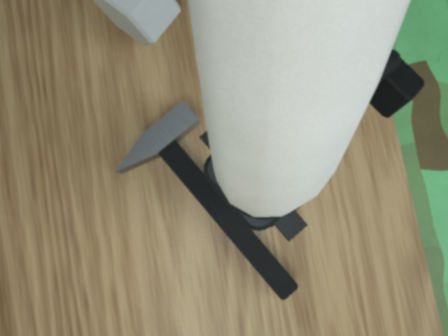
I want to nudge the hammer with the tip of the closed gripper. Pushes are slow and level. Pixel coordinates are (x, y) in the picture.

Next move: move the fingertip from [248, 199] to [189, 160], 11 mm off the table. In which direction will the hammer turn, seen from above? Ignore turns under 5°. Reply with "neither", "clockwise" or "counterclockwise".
clockwise
